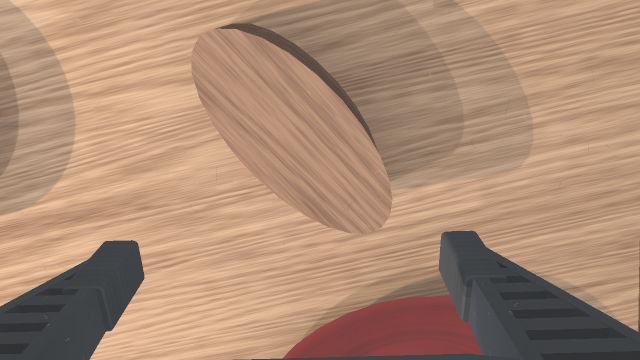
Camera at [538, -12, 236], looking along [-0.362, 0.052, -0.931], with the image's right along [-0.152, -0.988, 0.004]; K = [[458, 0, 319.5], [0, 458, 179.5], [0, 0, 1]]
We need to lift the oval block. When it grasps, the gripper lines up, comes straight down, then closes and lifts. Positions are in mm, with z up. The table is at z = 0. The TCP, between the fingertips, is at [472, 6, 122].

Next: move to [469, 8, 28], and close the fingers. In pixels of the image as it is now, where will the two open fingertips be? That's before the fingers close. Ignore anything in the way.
[211, 160] and [388, 155]

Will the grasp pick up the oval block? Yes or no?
Yes

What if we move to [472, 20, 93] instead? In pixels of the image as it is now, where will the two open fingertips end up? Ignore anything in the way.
[134, 221] and [379, 214]

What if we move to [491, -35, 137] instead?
[264, 198] and [625, 188]

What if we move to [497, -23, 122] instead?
[221, 161] and [546, 151]

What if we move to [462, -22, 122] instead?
[247, 274] and [540, 266]

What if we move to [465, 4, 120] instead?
[158, 274] and [445, 266]

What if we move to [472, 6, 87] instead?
[177, 207] and [414, 200]

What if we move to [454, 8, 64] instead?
[199, 223] and [402, 217]

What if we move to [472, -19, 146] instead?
[211, 298] and [573, 288]
